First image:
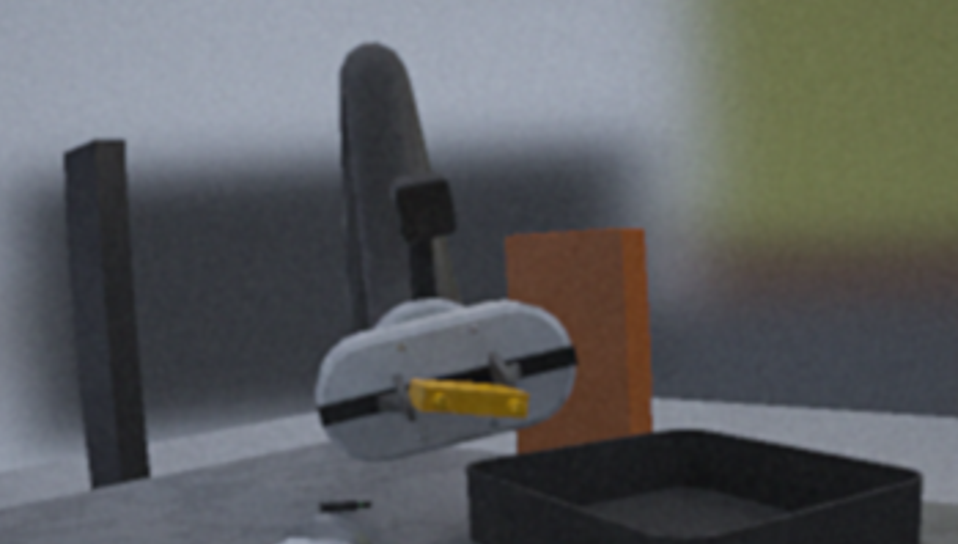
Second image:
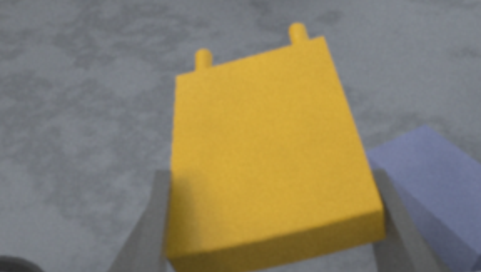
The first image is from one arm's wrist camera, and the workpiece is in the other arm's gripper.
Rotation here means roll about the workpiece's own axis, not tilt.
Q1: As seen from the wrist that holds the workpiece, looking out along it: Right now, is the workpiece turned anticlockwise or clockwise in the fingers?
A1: Anticlockwise

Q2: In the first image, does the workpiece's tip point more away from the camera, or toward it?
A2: Toward

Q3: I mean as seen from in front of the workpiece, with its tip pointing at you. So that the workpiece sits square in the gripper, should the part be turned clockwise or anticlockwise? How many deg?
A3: Anticlockwise, 18°

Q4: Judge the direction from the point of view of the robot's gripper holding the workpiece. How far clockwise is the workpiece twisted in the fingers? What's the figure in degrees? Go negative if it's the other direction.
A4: -18
